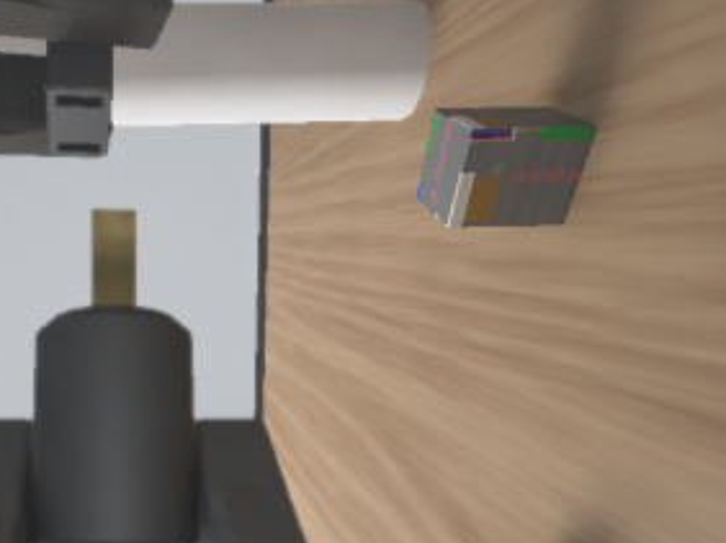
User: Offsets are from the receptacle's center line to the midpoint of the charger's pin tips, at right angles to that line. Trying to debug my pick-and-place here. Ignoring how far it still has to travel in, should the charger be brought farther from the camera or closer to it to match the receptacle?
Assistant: Farther
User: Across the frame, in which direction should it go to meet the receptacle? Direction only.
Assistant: left
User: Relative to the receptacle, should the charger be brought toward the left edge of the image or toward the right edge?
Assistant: It should be brought toward the left edge.
